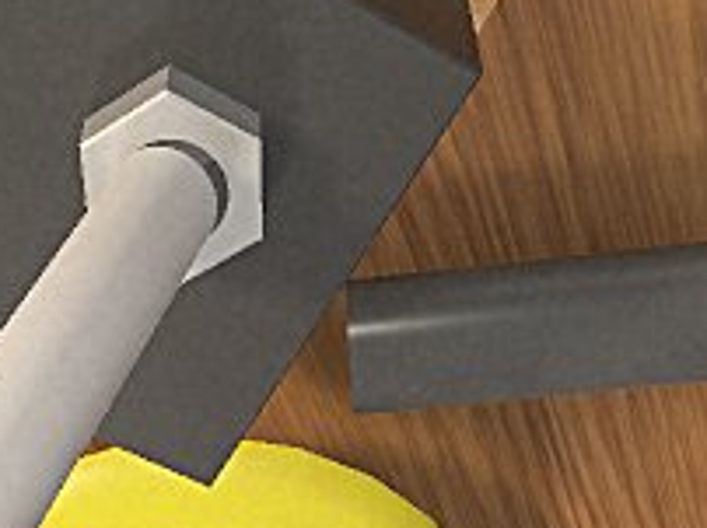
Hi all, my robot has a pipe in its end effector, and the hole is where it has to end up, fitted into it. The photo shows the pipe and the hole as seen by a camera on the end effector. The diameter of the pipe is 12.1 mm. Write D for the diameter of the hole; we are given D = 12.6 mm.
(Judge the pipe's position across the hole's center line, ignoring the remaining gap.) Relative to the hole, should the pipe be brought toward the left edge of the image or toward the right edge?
It should be brought toward the right edge.

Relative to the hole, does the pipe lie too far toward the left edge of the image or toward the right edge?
It lies too far toward the left edge.

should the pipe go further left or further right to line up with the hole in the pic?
further right

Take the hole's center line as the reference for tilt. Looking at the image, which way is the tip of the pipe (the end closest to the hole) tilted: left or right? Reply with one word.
right

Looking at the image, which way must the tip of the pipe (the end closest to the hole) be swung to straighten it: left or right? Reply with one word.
left
